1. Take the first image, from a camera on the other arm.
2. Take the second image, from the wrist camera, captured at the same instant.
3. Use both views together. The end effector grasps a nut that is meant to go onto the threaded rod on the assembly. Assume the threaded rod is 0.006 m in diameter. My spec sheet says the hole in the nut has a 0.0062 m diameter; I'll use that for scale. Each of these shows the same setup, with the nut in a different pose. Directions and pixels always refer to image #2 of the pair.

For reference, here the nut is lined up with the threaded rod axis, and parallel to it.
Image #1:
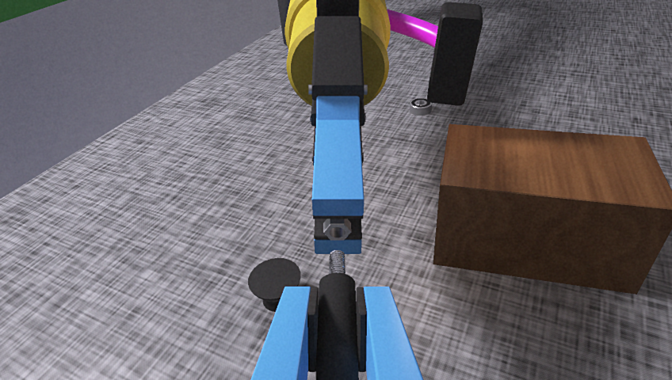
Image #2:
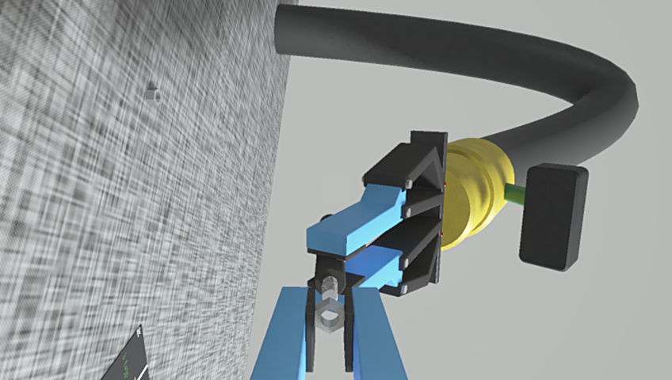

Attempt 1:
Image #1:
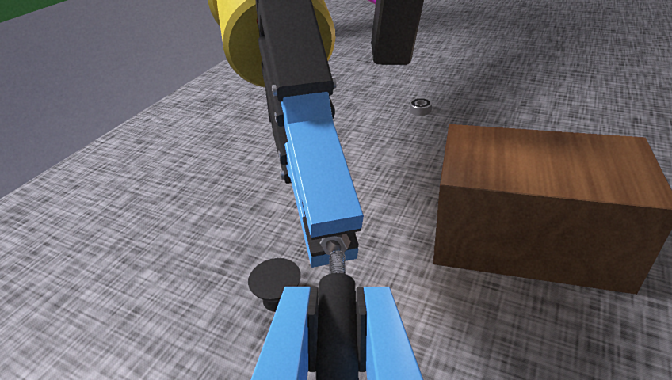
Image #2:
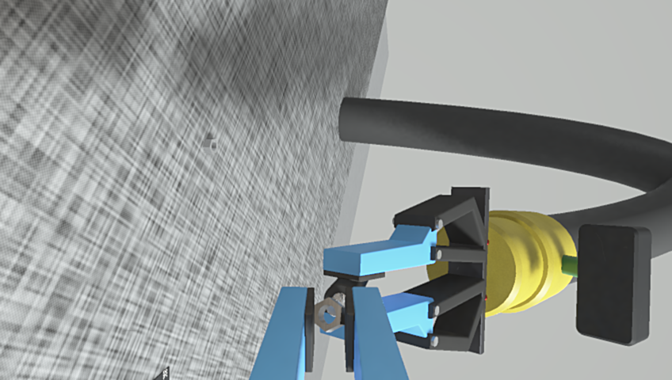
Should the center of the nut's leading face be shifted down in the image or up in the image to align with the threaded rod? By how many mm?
1 mm up
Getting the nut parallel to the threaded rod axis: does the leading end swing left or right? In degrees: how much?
11° left
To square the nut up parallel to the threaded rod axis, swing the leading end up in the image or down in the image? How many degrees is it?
17° up
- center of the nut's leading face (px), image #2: (332, 315)
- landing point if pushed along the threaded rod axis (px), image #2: (334, 312)
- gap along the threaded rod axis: 4 mm

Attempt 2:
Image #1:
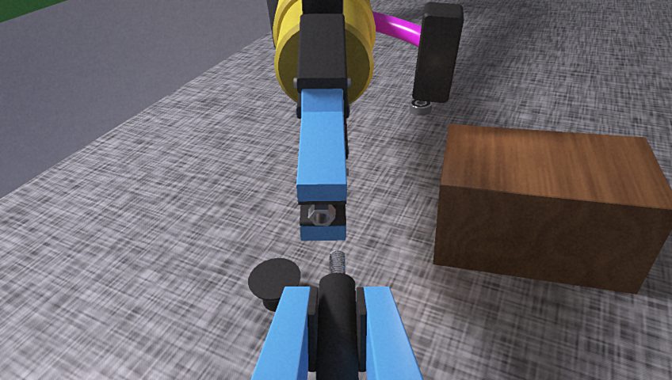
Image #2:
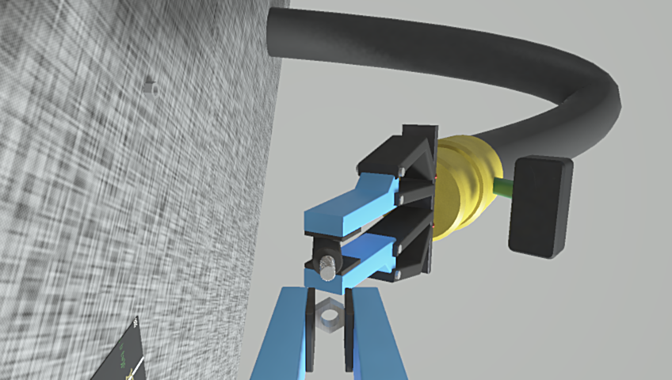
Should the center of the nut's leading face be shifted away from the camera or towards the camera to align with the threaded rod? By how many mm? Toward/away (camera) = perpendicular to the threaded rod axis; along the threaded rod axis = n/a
6 mm towards
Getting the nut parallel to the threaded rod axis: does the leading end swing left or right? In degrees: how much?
2° right
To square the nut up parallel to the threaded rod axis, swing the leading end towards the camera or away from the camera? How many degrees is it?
1° towards
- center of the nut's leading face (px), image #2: (329, 311)
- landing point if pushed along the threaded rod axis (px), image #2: (328, 289)
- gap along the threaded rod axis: 19 mm
